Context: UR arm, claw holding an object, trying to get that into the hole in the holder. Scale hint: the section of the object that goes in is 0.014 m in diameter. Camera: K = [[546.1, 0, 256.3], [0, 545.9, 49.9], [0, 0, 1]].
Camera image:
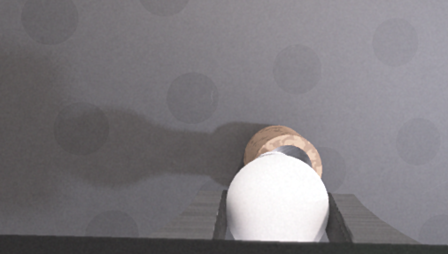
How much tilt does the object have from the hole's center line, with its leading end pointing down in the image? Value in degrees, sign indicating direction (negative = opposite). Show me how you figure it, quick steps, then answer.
Leading end at [273, 174]
30 mm back along its center line: [277, 208]
If it were straight, that would be at [299, 208]
The difference has a component of 1.4 px up in the image
At about 4.29 px/mm, that's 1.4 / 4.29 = 0.3 mm
Its tail end leans asin(0.3 / 30) = 1° that way, so its leading end points down in the image
Final answer: 1
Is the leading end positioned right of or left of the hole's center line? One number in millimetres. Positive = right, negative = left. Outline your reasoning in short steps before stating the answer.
Leading end at [273, 174], hole at [287, 170]
Gap along the axis ≈ 4.2 mm
Pushed straight in, it lands at [270, 170]
Its miss has a component of 16.8 px left
Scale that way ≈ 3.34 px/mm
Offset = 16.8 / 3.34 = 5.0 mm
Final answer: -5.0
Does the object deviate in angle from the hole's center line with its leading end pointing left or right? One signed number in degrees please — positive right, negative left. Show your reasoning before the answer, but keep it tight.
Leading end at [273, 174]
30 mm back along its center line: [277, 208]
If it were straight, that would be at [299, 208]
The difference has a component of 22.2 px left
At about 4.25 px/mm, that's 22.2 / 4.25 = 5.2 mm
Its tail end leans asin(5.2 / 30) = 10° that way, so its leading end points right
Final answer: 10
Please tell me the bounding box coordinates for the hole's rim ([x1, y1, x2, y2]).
[262, 145, 312, 195]
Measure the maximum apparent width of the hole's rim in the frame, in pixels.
52 px
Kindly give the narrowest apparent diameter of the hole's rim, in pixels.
49 px
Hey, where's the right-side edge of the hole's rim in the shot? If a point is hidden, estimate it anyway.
[312, 169]
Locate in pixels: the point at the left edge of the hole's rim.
[262, 171]
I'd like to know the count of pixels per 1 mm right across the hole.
3.3
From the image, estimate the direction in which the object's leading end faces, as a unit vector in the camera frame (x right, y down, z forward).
[0.00, -0.03, 1.00]
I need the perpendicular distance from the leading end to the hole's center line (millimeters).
5.0 mm
